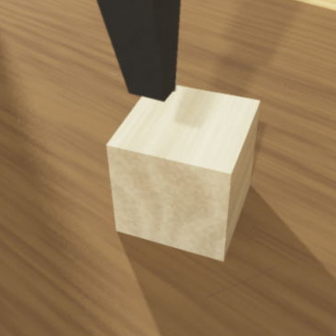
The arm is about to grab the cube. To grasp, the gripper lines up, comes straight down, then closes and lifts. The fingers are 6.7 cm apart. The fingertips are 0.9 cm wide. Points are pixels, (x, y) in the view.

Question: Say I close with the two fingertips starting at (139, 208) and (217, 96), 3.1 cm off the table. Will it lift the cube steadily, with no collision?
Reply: Yes.
